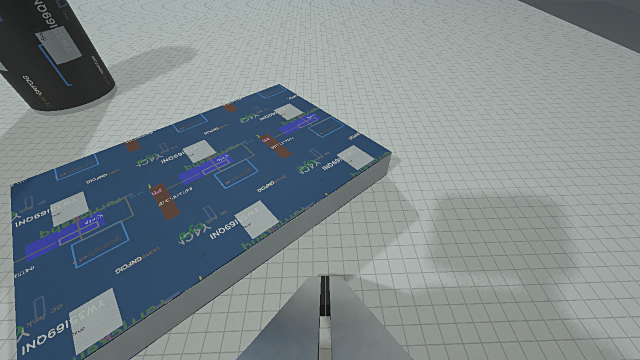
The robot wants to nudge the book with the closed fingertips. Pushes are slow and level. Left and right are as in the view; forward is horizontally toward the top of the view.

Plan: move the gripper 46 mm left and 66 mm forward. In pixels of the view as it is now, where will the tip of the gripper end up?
(254, 183)

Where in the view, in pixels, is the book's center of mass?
(215, 179)

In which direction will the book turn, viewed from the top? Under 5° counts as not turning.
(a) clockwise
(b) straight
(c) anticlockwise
c

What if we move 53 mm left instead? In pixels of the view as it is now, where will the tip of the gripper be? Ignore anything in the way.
(218, 281)

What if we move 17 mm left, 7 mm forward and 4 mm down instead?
(292, 270)

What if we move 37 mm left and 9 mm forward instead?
(253, 263)

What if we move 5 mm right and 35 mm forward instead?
(333, 221)

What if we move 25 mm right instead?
(375, 280)
